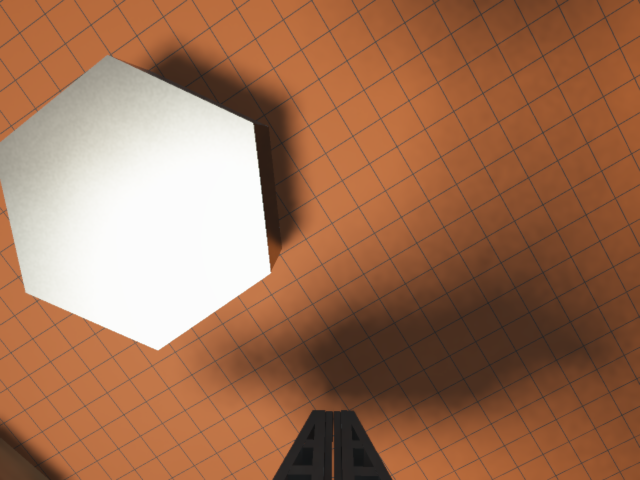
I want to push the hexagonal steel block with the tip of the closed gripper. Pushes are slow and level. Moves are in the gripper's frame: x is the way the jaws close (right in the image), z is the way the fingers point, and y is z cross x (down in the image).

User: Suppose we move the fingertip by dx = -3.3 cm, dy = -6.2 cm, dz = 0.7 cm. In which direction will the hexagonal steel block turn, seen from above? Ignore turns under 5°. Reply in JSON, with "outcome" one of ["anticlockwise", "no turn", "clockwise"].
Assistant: {"outcome": "anticlockwise"}

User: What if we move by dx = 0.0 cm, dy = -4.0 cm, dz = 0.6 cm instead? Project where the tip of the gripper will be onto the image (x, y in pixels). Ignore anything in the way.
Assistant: (333, 279)
